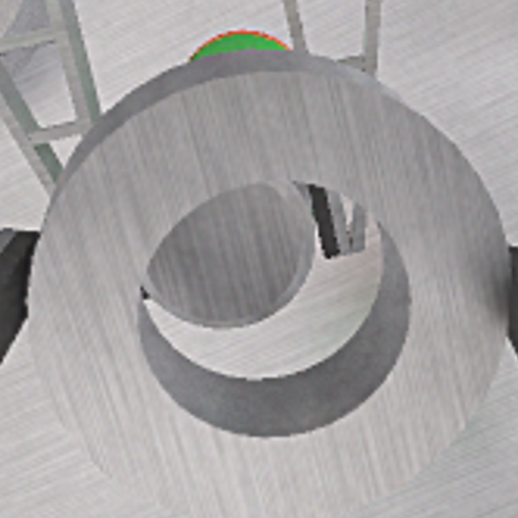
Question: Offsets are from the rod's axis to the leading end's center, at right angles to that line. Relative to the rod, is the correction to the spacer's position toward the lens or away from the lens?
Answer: Away from the lens

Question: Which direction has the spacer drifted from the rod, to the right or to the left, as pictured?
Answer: It has drifted to the right.

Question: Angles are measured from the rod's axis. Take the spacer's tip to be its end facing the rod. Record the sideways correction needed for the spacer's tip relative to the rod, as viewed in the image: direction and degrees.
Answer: Right, 6°

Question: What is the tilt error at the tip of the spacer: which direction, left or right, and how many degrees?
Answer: Left, 6°

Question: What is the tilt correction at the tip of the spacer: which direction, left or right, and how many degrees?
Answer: Right, 6°
